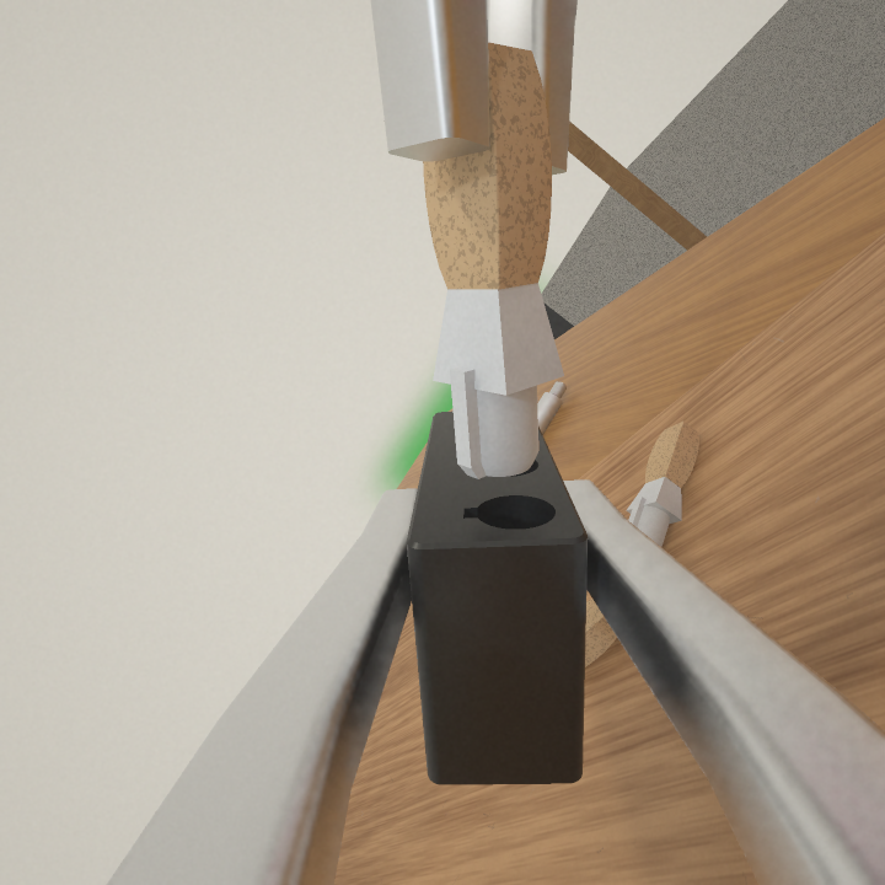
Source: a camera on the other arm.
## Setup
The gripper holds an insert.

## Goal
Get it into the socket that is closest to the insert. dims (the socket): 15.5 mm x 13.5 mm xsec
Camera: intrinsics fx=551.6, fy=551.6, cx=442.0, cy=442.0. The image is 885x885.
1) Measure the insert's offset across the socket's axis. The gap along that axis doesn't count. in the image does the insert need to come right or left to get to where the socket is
right
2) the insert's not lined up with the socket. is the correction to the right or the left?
to the right
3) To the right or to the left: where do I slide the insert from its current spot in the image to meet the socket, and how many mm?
To the right, 2.1 mm
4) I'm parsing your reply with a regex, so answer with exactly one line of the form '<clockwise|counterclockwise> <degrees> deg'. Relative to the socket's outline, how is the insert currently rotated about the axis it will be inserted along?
counterclockwise 42 deg
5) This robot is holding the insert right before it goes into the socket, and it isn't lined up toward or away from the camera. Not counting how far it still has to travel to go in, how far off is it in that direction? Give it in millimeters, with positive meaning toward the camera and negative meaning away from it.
-2.7 mm
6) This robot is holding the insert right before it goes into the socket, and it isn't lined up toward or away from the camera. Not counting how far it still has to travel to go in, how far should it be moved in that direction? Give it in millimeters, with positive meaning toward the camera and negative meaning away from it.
+2.7 mm
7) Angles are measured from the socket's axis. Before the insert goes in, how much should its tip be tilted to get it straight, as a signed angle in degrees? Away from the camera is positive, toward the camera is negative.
-2°
